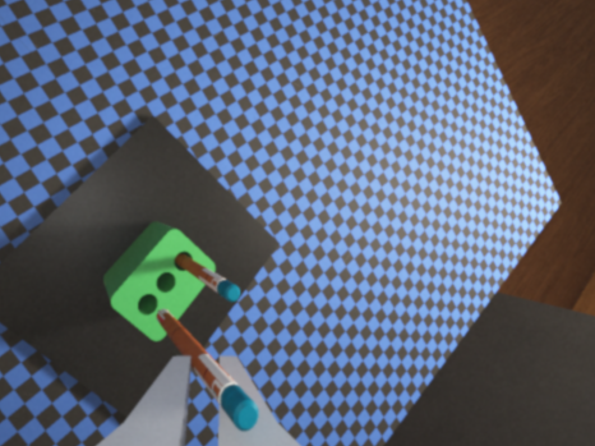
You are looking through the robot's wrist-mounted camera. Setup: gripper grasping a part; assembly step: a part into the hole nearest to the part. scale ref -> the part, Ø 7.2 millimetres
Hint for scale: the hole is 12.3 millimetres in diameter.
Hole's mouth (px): (147, 304)
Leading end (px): (158, 310)
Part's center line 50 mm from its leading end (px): (180, 337)
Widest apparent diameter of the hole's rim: 22 px
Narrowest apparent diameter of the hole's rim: 19 px
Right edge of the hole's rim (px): (157, 303)
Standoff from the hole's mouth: 17.8 mm
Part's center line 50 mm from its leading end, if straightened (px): (183, 346)
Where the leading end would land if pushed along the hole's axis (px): (152, 301)
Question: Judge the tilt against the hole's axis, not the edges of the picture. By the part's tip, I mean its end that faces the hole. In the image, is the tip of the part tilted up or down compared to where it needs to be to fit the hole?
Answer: down
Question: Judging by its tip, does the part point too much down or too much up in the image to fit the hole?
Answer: down
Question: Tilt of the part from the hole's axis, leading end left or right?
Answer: Right
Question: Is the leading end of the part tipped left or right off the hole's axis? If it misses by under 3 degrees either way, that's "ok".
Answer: ok
